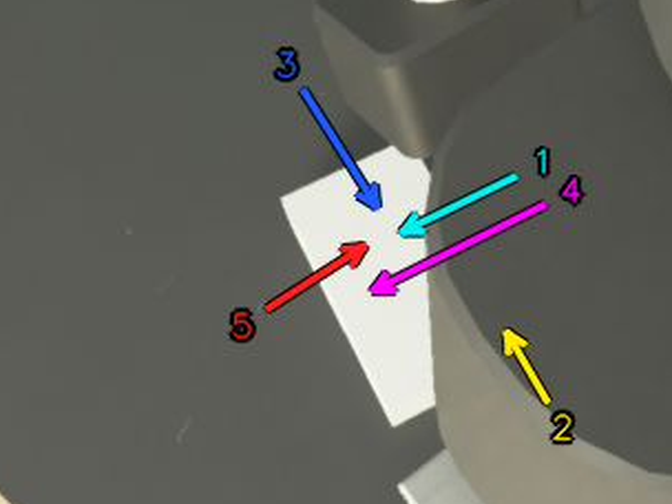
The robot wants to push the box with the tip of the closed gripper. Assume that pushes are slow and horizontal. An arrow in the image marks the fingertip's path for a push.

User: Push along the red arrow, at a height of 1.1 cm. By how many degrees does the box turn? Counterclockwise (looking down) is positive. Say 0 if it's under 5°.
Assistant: -24
